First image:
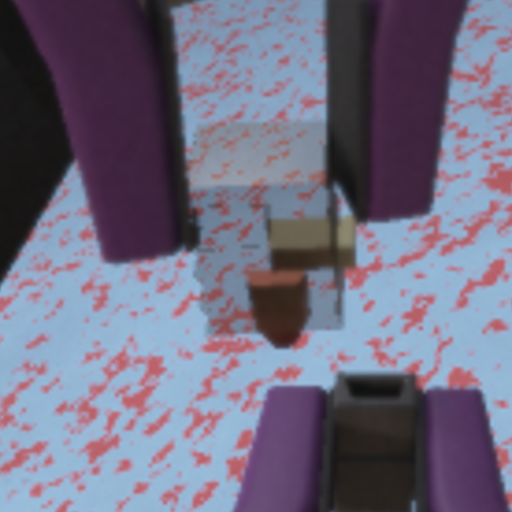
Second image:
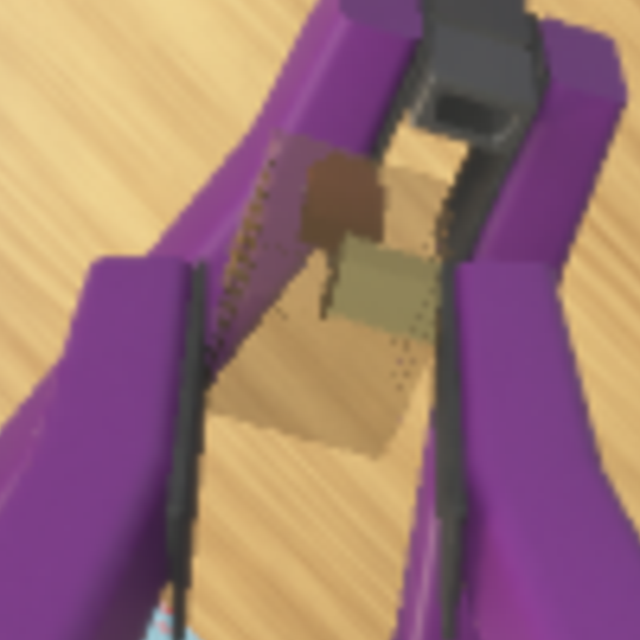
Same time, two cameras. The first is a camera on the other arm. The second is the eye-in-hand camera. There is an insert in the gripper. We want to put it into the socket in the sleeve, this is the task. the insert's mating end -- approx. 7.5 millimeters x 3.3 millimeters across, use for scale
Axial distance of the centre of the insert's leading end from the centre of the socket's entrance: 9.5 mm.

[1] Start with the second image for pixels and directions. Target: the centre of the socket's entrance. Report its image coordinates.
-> [473, 118]
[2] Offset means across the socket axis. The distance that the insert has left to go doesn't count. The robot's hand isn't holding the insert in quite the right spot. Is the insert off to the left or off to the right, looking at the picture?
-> It's off to the left.
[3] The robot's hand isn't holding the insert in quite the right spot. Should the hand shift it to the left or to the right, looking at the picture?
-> It should shift it to the right.
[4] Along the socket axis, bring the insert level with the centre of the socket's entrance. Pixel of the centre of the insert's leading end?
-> [349, 101]
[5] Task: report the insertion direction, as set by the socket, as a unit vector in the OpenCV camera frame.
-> [-0.07, -0.55, 0.83]
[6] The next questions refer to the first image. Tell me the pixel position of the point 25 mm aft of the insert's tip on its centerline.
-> [262, 183]
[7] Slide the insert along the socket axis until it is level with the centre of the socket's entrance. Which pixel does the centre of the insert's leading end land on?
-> [286, 397]
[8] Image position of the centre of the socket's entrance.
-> [376, 387]
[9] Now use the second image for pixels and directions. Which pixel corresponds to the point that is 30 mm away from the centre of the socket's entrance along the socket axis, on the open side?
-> [484, 330]
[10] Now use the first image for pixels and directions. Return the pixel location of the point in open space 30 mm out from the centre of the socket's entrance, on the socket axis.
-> [379, 206]
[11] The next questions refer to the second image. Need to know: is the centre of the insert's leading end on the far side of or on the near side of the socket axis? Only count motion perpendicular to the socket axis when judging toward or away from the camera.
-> Near side
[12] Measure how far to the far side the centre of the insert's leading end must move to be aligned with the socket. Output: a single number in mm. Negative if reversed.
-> 2.3
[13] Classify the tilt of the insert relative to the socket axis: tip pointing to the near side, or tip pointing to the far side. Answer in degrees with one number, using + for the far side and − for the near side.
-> 1
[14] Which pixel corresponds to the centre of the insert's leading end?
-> [347, 162]
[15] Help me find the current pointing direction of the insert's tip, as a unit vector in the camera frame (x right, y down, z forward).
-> [-0.01, -0.53, 0.85]
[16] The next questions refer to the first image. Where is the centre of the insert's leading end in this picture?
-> [284, 344]
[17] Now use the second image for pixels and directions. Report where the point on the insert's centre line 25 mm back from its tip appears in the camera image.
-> [322, 343]
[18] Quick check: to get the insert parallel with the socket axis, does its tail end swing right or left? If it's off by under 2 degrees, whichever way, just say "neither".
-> Right
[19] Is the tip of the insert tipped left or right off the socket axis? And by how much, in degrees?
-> Right, 4 degrees
